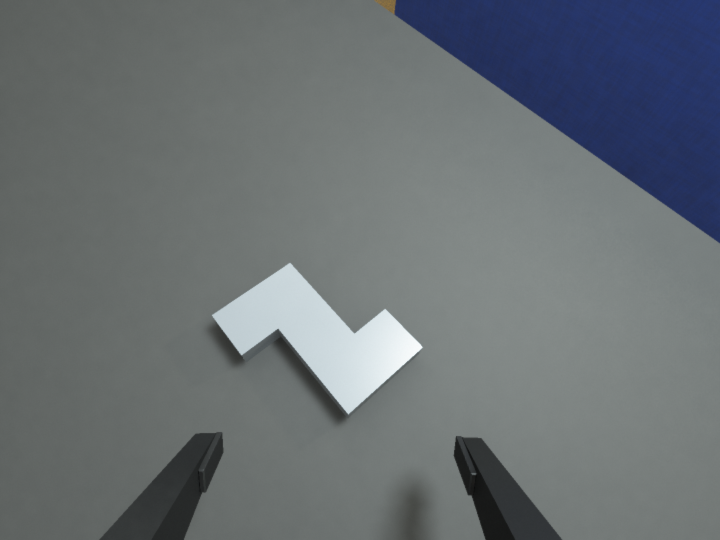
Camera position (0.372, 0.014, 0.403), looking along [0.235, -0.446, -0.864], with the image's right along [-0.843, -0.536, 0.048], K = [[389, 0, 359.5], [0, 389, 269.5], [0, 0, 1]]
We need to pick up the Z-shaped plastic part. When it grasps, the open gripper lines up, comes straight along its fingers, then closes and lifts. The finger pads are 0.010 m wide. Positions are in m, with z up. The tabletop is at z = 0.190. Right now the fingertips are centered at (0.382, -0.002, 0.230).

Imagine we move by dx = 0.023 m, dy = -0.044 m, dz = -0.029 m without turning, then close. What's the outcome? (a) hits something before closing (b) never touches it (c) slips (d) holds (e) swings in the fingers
a

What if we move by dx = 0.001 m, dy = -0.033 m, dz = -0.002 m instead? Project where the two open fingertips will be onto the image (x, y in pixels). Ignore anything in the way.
(273, 372) and (481, 376)

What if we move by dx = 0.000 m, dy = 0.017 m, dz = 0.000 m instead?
(193, 481) and (436, 484)

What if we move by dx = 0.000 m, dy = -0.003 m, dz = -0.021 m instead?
(239, 441) and (445, 444)
